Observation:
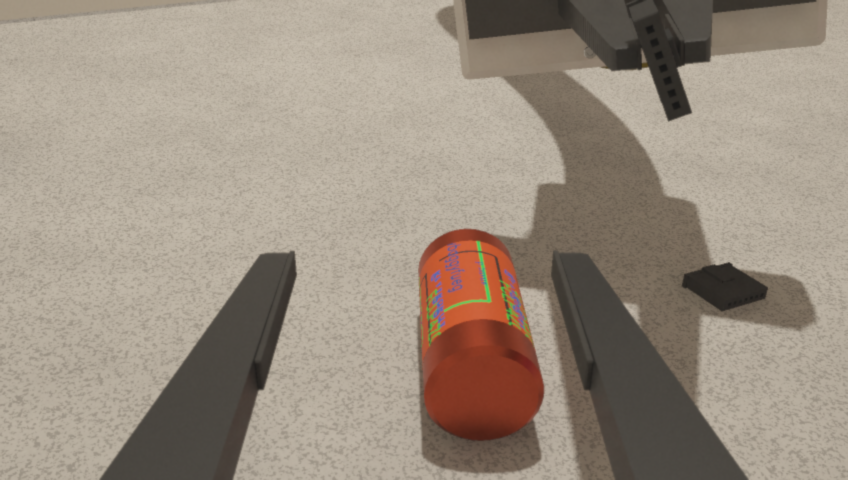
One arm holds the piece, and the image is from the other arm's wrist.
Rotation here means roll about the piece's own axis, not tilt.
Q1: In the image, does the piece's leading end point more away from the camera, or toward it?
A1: Toward
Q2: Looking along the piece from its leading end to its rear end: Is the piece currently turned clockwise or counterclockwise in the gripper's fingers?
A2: Counterclockwise
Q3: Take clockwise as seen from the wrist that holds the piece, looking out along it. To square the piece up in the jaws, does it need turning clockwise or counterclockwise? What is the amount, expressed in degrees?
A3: Counterclockwise, 16.6°
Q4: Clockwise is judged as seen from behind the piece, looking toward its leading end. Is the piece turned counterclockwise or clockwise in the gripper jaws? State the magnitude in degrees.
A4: Clockwise, 16.6°
